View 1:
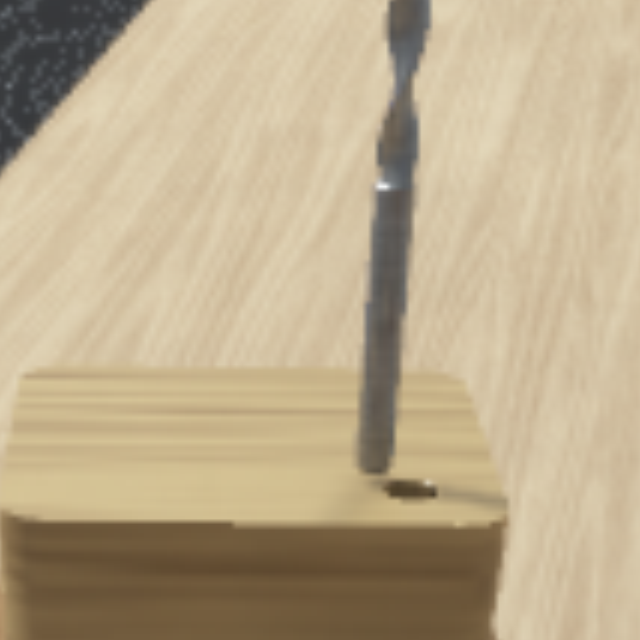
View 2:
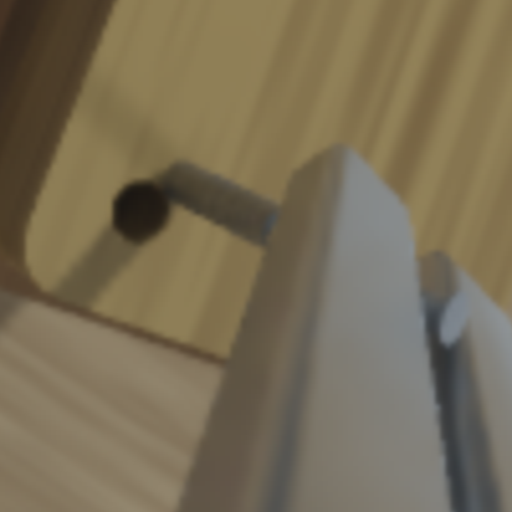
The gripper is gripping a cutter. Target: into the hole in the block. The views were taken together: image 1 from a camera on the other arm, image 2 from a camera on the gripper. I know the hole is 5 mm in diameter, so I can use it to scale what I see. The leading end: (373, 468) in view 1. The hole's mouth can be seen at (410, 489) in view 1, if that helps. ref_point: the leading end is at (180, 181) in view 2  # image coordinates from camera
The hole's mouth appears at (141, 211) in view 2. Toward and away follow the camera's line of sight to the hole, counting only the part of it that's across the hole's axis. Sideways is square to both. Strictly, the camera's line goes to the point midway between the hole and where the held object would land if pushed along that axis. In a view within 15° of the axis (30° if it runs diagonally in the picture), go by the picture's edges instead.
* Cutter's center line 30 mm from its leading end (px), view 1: (402, 98)
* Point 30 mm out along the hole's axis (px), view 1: (447, 120)
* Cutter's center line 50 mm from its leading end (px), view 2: (432, 307)
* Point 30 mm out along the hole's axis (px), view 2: (272, 288)
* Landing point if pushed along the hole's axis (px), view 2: (176, 178)
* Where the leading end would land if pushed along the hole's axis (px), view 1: (372, 481)
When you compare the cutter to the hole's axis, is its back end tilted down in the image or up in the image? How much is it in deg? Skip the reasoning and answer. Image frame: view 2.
0°
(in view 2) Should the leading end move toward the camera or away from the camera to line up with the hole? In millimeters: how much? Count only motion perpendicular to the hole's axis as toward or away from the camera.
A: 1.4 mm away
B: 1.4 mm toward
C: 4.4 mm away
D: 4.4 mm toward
B
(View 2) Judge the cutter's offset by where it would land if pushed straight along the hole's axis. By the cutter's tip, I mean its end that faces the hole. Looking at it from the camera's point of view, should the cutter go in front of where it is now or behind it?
front
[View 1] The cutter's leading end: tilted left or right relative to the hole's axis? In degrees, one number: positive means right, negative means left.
1
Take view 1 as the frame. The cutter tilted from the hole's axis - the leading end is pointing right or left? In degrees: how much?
Right, 1°
